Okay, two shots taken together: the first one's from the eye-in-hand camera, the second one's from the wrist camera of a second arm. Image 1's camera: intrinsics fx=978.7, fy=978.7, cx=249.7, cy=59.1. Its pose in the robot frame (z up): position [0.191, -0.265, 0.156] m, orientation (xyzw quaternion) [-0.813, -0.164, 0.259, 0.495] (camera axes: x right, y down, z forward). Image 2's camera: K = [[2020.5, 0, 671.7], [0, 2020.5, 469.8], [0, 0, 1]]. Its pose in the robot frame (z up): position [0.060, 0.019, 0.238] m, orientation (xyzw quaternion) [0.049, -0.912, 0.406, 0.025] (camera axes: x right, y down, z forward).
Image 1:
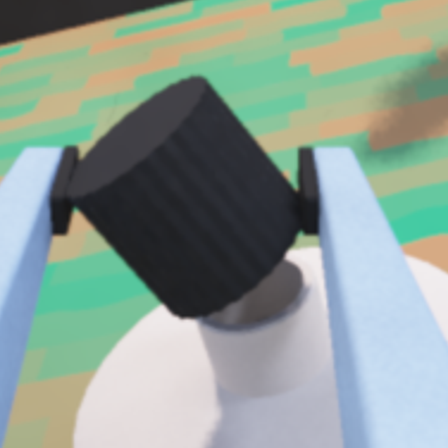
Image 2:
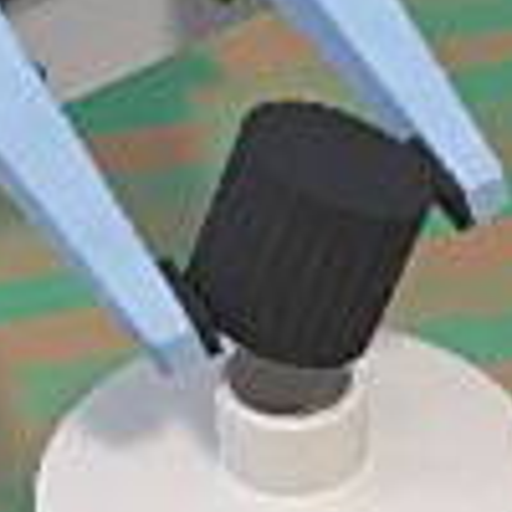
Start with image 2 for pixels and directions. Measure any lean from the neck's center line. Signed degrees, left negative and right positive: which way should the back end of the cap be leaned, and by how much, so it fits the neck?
-21°
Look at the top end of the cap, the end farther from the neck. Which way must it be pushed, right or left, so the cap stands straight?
Left
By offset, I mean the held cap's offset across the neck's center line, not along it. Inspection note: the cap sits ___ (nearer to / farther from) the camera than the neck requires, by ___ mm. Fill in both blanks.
Farther from, 3 mm
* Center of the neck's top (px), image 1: (252, 289)
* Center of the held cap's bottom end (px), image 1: (236, 254)
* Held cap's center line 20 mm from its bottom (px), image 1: (148, 149)
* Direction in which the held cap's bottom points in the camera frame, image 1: [0.60, 0.76, 0.26]
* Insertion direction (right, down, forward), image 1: [0.26, 0.89, 0.38]
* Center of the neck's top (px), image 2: (290, 377)
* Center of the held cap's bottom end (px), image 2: (278, 308)
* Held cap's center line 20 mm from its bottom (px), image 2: (333, 176)
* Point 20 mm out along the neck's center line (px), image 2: (283, 250)
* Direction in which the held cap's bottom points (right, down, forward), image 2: [-0.43, 0.75, 0.50]
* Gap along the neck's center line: 9 mm
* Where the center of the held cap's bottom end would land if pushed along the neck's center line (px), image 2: (281, 362)
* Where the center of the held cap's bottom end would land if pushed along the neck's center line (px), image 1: (252, 303)
